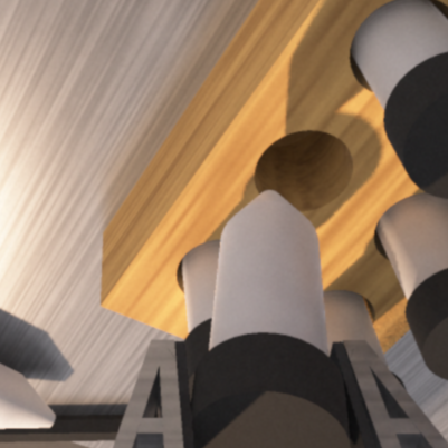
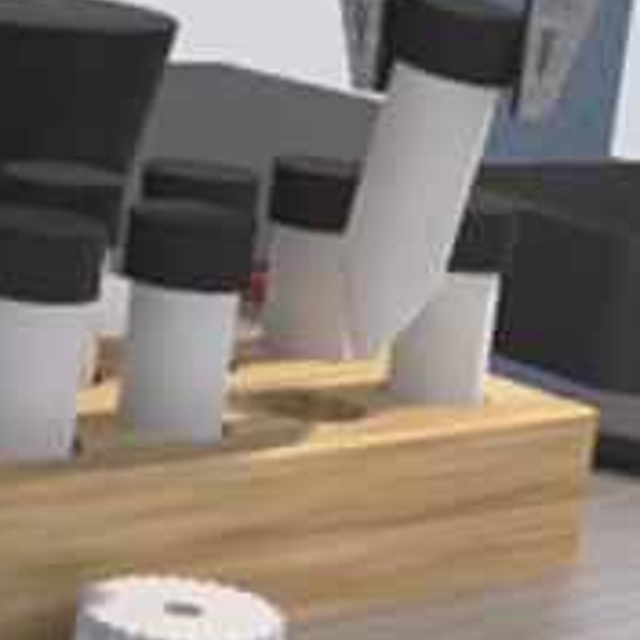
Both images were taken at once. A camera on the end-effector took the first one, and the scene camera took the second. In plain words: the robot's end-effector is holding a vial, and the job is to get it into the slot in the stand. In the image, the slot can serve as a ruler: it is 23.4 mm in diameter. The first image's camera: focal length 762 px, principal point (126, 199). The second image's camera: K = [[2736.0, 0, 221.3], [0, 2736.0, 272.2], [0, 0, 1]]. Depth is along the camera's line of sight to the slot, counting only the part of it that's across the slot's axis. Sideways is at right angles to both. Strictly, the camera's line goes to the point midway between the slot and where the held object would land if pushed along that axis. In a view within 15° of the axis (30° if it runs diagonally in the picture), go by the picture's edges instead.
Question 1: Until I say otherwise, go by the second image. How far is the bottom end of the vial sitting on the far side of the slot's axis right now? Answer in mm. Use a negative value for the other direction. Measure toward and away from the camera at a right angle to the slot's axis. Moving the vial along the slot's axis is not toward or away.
-3
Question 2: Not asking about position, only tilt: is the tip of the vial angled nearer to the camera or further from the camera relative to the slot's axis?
Further
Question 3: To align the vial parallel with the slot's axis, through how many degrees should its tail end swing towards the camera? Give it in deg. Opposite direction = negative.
-5.6
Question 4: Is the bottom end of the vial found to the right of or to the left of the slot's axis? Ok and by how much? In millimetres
10 mm right
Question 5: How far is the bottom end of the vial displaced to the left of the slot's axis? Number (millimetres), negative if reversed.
-10
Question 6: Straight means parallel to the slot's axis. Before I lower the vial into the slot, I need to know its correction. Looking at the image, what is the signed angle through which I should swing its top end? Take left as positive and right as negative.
8.4°
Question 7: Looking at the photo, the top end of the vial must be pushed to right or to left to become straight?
left
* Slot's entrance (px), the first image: (303, 172)
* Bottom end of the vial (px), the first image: (269, 199)
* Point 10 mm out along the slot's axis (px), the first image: (311, 196)
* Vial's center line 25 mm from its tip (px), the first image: (268, 265)
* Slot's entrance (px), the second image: (306, 406)
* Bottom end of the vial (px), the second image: (363, 356)
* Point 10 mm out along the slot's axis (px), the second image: (313, 356)
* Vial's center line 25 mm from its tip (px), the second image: (399, 234)
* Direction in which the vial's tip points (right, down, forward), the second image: [-0.26, 0.92, 0.29]
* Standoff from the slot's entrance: 12 mm
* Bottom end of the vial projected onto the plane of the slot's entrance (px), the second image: (355, 416)
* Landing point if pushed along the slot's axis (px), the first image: (261, 170)
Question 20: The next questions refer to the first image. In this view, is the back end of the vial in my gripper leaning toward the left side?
Yes
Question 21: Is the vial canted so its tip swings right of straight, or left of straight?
Right
